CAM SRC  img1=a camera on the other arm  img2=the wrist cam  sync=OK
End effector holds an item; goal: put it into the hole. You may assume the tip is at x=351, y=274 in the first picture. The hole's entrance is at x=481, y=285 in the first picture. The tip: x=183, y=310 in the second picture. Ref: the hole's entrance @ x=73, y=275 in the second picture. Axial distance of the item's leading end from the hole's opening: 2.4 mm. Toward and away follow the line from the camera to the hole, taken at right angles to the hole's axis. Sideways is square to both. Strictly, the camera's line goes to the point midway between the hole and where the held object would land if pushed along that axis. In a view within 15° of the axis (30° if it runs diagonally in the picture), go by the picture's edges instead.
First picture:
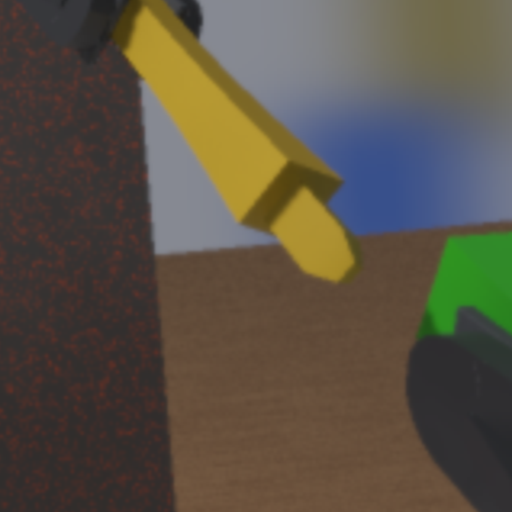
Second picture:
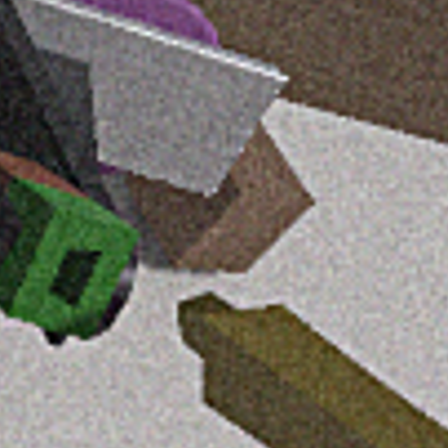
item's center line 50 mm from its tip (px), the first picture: x=152, y=37
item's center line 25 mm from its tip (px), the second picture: x=325, y=415
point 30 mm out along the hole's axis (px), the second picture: x=218, y=395
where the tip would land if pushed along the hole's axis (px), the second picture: x=172, y=302
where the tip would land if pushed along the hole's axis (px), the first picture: x=365, y=291
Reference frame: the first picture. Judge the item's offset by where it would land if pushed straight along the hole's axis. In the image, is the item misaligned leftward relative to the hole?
Yes
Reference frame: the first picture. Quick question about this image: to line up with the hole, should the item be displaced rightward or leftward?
It should be displaced rightward.
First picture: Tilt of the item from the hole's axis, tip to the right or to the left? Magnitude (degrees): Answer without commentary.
0 degrees
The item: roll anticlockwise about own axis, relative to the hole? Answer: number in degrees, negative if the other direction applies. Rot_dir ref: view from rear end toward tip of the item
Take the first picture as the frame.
27
